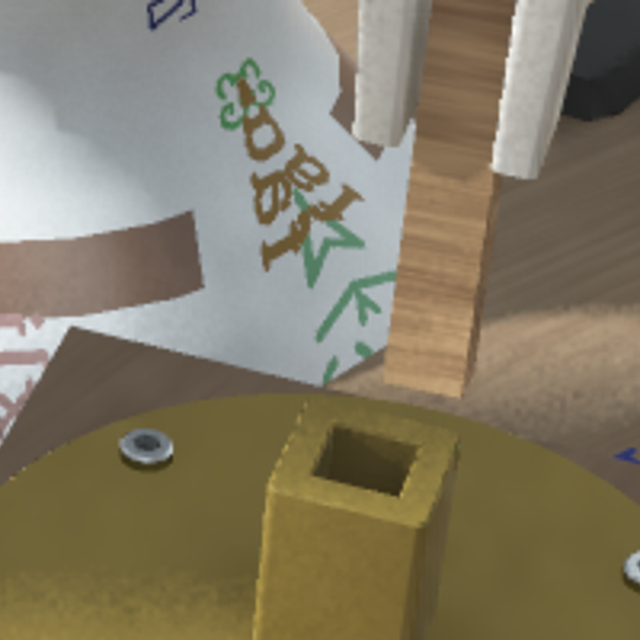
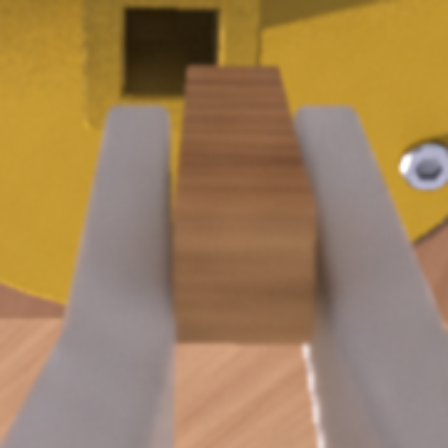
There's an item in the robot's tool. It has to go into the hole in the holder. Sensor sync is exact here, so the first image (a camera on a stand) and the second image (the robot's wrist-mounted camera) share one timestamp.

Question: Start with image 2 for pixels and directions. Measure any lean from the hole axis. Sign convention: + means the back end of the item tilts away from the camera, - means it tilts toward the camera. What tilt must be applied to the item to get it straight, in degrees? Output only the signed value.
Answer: +16
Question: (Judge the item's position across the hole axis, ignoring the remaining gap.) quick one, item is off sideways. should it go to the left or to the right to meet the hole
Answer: to the left
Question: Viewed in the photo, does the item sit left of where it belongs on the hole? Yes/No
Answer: No
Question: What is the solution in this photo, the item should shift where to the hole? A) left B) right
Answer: A
